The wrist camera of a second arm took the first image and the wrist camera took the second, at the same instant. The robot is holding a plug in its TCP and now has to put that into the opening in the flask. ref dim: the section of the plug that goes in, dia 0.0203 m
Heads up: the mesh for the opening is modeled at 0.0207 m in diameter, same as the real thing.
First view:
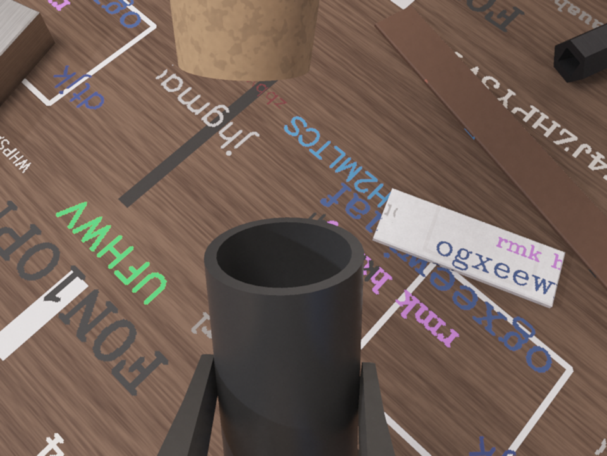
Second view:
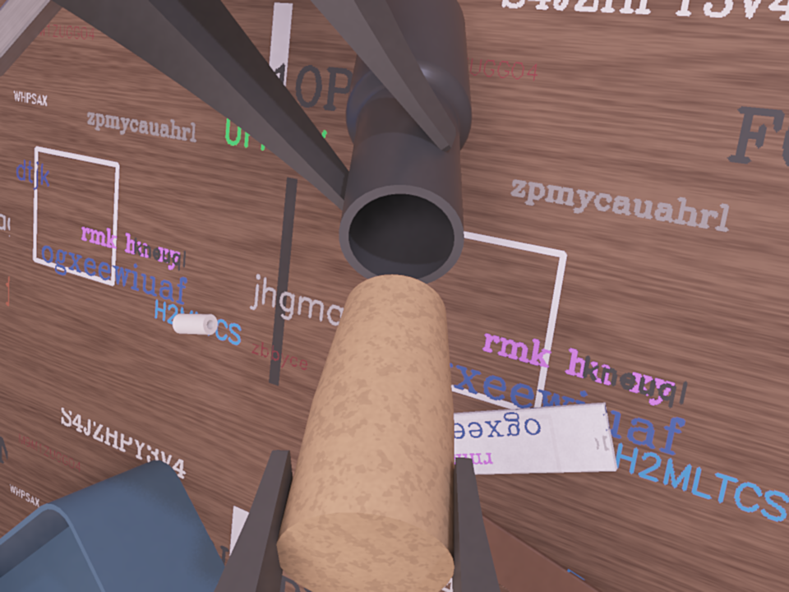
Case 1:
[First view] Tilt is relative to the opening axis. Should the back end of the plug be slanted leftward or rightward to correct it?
It should be slanted leftward.
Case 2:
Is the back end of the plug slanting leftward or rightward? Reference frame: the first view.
It slants rightward.
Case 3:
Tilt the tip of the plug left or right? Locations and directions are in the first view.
Right
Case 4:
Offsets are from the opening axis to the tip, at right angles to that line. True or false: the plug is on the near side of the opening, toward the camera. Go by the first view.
True
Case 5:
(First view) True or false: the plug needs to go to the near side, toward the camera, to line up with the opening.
False
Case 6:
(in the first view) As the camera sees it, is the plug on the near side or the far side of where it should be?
the near side
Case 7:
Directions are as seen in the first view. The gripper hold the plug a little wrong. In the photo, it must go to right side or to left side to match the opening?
Right side
